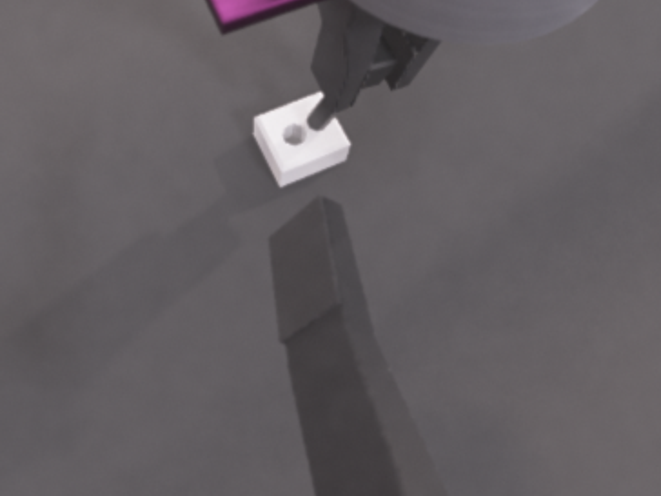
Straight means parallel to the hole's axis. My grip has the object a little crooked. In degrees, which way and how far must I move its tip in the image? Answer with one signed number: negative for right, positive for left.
-17°
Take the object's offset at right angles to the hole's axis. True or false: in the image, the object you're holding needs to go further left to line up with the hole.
True
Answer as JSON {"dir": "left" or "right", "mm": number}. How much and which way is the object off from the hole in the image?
{"dir": "right", "mm": 6}
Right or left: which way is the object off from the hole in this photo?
It's off to the right.
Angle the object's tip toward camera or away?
away
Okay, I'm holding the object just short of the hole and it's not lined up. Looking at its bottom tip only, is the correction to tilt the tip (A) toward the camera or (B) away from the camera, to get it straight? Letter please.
B
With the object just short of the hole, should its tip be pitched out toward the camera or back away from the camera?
Back away from the camera
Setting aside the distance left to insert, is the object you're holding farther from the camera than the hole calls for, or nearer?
Farther
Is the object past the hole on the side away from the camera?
Yes
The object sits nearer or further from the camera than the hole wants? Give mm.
Further, 5 mm.
